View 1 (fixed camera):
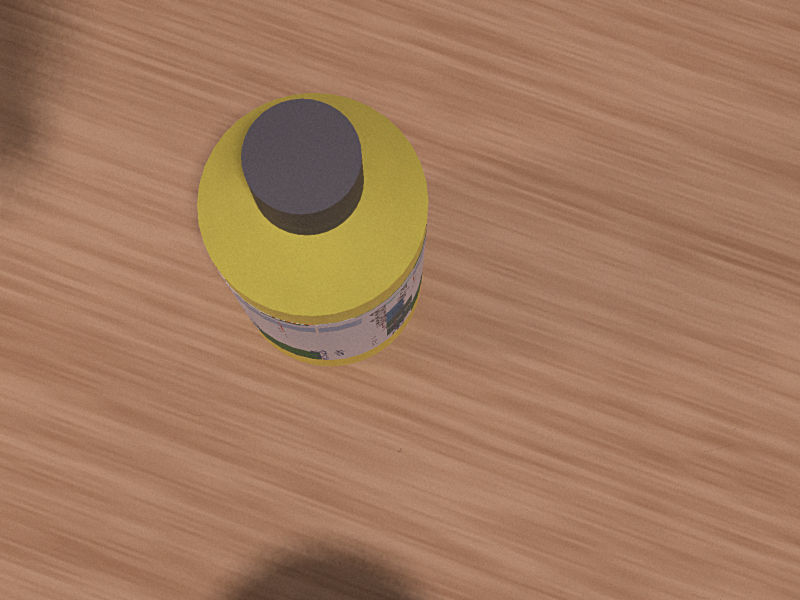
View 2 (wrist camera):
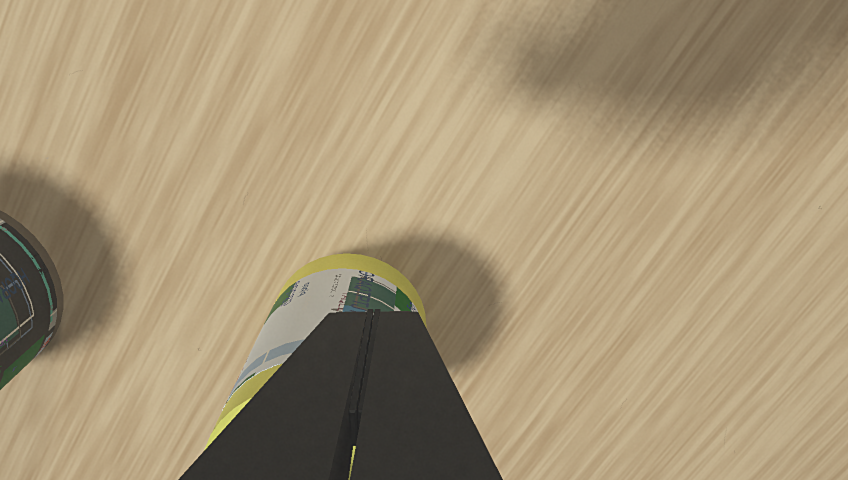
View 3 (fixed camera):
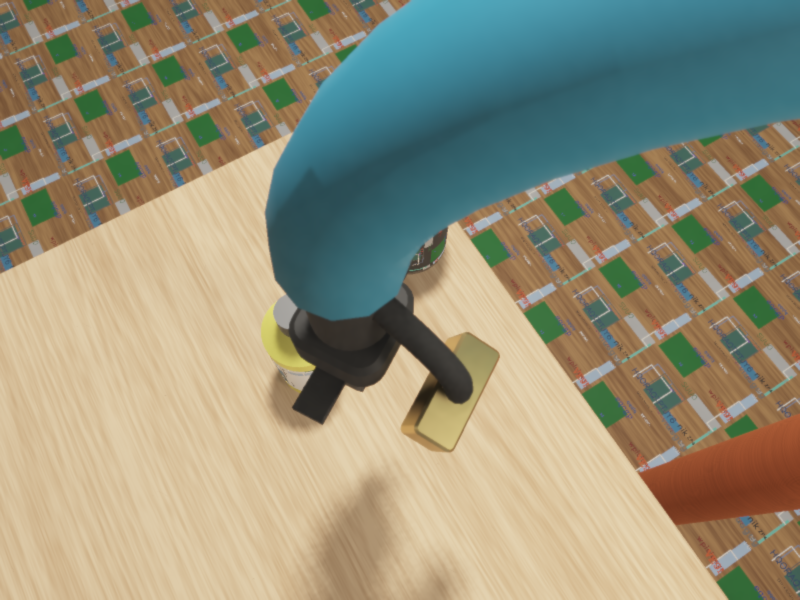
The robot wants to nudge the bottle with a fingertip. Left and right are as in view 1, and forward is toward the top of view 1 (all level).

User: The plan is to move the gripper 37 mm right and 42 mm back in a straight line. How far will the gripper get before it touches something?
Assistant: All the way
